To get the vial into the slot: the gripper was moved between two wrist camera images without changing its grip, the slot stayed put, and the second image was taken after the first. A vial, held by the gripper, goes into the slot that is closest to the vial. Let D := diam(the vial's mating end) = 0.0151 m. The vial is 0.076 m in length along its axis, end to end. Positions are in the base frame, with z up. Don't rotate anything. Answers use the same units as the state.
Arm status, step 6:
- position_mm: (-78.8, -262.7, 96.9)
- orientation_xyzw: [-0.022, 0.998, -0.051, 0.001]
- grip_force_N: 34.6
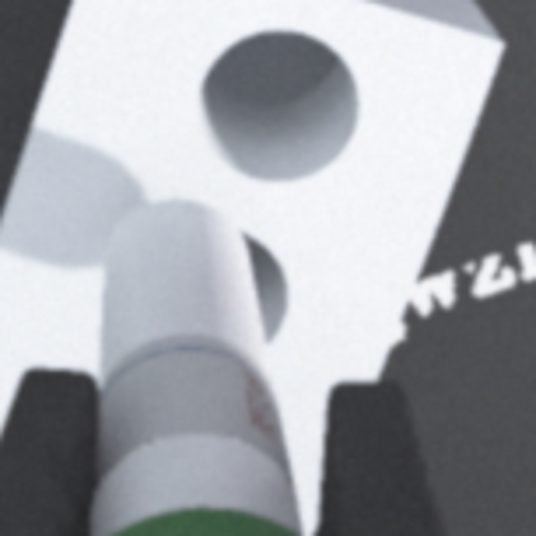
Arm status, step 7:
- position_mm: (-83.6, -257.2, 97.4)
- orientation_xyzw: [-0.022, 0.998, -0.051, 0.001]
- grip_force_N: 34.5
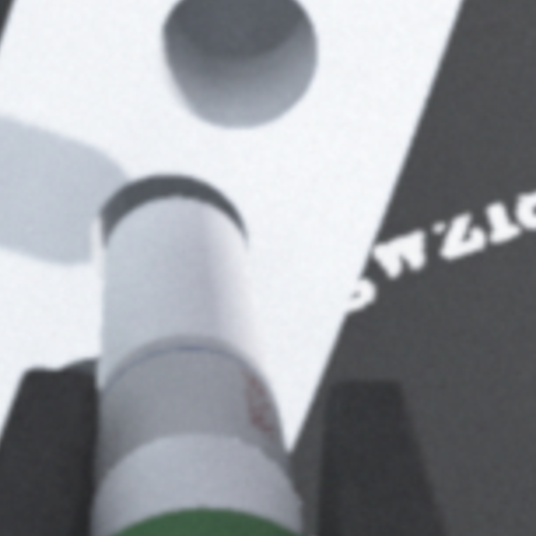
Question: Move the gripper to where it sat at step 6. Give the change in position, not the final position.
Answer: (4.8, -5.5, -0.5)

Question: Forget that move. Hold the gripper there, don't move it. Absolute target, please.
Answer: (-83.6, -257.2, 97.4)

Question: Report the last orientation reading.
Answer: [-0.022, 0.998, -0.051, 0.001]
